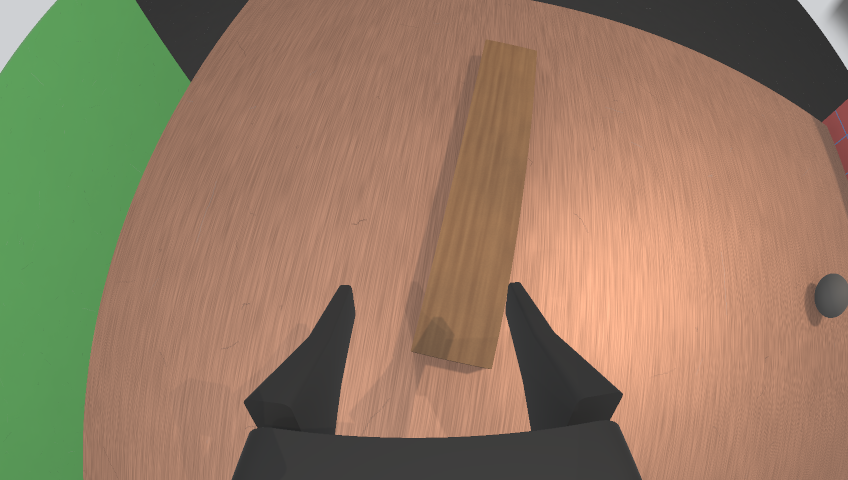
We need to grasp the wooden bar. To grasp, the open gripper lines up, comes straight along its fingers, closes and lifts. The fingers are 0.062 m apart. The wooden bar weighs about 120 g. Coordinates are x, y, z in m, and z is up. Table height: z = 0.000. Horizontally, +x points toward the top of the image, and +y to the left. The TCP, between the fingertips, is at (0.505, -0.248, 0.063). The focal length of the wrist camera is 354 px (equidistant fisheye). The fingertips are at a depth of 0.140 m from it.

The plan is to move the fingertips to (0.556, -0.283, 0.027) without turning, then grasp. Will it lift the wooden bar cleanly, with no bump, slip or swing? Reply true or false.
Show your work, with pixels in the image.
Open fingertips: (436, 217) and (546, 216)
Their height above the table: 0.027 m
Way in: clear.
Between the pads: nothing. They close 0.003 m short of it.
Answer: false

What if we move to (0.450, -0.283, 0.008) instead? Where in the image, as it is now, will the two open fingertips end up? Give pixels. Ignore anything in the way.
(437, 417) and (548, 408)

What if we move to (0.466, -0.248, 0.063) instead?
(351, 394) and (509, 392)

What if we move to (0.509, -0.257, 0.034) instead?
(382, 303) and (509, 300)

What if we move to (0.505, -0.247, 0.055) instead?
(355, 303) and (500, 301)

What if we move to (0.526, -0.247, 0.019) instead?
(370, 275) and (485, 273)

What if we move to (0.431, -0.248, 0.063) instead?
(351, 479) and (509, 476)

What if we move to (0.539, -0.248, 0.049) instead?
(363, 232) and (495, 230)
